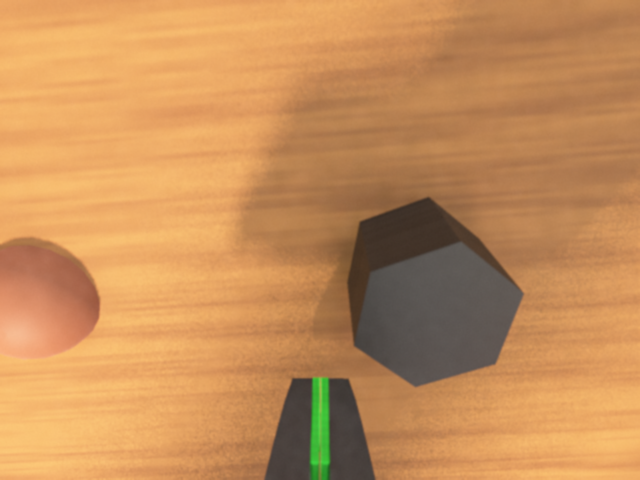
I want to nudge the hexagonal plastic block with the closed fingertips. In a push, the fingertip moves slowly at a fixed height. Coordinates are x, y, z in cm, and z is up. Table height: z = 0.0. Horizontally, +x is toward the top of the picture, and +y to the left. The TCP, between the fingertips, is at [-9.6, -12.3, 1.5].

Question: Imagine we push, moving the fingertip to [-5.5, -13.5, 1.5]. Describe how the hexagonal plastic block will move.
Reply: It slides, and turns clockwise by about 40° (seen from above).

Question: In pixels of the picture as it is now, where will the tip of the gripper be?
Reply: [368, 261]

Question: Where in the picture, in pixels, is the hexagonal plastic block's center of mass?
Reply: [422, 287]

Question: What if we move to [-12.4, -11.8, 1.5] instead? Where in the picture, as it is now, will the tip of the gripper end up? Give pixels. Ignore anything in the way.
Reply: [305, 456]
